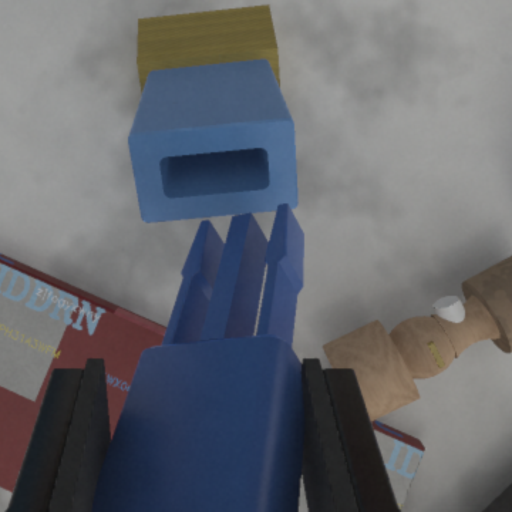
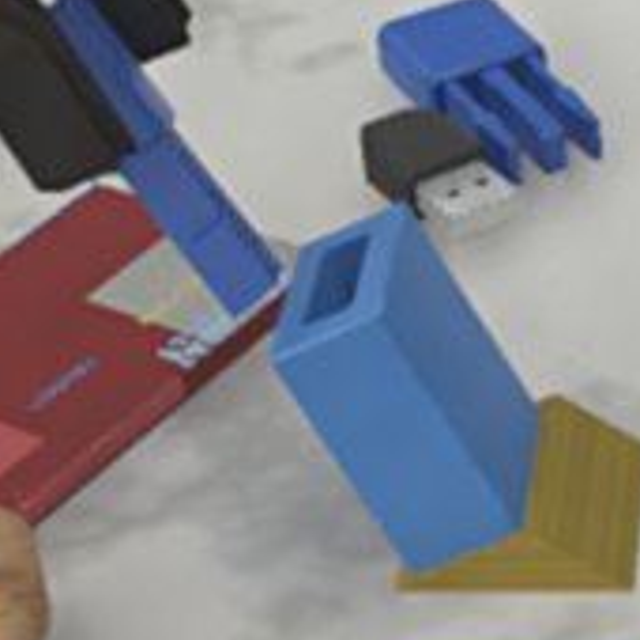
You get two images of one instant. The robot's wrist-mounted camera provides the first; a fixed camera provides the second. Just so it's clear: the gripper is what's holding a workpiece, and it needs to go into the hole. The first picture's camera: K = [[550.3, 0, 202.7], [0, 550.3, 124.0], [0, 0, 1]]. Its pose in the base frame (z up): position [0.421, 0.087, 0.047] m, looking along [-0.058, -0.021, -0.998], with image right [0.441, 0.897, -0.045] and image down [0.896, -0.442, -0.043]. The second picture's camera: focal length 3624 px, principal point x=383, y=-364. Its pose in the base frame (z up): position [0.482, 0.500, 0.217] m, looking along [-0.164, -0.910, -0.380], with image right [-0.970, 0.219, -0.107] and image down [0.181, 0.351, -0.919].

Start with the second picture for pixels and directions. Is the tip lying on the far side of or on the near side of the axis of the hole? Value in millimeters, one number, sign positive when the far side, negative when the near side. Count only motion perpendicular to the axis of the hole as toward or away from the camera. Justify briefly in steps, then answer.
The second picture: tip at x=259, y=293, hole at x=337, y=278
The first picture: tip at x=251, y=228, hole at x=215, y=173
Let g be the gap along the axis, d the offset away from the second picture's camera, and s the offset to the right in the second picture
s ≈ -9.7 mm
In the second picture it looks 4.2 mm out along the axis: 0.91 g + 0.41 d = 4.2
In the first picture it looks 5.7 mm across the axis (right is positive): -0.87 d - 0.49 s = 5.7
Solving: g = 5.1 mm, d = -1.1 mm
=> -1.1
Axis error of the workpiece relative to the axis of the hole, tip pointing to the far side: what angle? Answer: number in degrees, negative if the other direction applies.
-18
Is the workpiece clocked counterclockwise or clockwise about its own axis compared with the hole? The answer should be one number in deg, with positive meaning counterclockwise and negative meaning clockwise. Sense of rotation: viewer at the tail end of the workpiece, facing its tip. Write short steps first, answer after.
Across its tip, its midline runs from x=237, y=310 to x=281, y=275
Matched to the hole, that would run from x=239, y=308 to x=279, y=278
So it's rolled about 20° counterclockwise
=> 20
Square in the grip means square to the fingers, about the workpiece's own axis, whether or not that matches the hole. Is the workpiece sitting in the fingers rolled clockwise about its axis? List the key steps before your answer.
Across its tip, its midline runs from x=237, y=310 to x=281, y=275
Square in the fingers, that would run from x=240, y=306 to x=278, y=279
So it's rolled about 28° counterclockwise
=> no
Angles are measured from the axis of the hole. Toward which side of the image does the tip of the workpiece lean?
Right
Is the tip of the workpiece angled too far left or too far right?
Too far right
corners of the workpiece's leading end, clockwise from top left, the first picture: x=200, y=221, x=287, y=202, x=305, y=235, x=219, y=250
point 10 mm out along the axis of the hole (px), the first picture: x=216, y=202
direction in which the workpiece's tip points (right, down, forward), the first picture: [0.22, -0.57, 0.79]
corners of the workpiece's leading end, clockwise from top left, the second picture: x=240, y=301, x=283, y=266, x=278, y=285, x=234, y=320
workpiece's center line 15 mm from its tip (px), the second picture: x=189, y=204
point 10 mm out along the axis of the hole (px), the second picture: x=299, y=221
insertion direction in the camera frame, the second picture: [0.51, 0.82, 0.28]
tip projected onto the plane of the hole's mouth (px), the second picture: x=279, y=323
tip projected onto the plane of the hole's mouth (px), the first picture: x=249, y=212
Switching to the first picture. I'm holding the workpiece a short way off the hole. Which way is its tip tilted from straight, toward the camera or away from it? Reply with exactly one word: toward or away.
toward
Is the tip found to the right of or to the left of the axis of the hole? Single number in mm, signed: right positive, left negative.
5.3
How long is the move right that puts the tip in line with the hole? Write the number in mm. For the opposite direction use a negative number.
-5.3
